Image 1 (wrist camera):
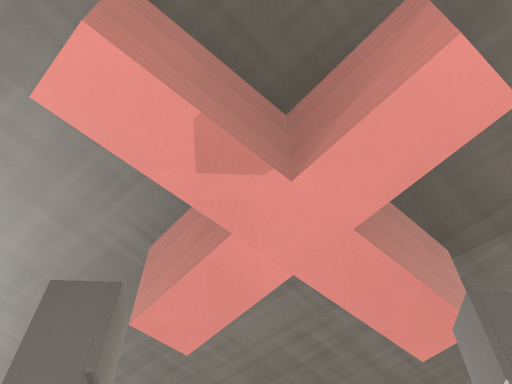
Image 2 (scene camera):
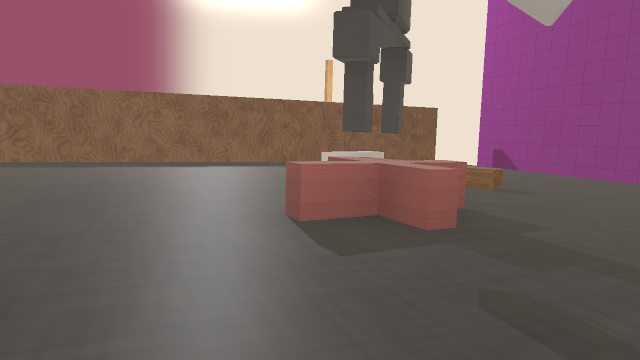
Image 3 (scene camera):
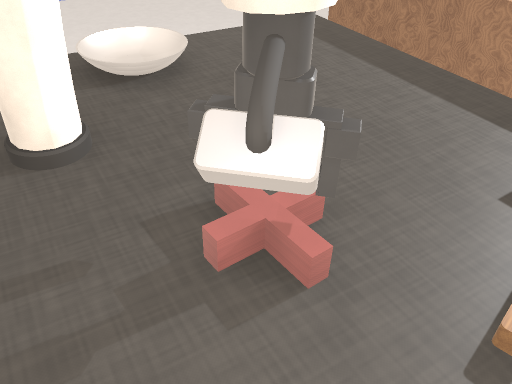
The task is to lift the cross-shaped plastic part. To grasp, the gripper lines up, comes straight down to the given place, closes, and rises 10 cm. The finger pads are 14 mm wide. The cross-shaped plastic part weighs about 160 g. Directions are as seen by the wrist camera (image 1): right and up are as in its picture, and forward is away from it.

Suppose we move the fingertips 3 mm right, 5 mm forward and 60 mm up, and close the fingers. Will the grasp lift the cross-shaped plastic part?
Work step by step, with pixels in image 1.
Open fingertips: [142, 48] and [462, 57]
Their height above the table: 16 mm
Way in: a finger hits the cross-shaped plastic part at [121, 88].
Answer: No.

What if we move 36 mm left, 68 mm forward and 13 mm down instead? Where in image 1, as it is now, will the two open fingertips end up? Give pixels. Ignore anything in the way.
[74, 296] and [286, 301]

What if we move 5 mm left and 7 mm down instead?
[103, 330] and [435, 339]

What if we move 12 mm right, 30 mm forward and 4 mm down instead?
[195, 291] and [459, 298]

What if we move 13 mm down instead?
[126, 356] and [458, 364]

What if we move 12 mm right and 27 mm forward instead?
[193, 280] and [464, 287]
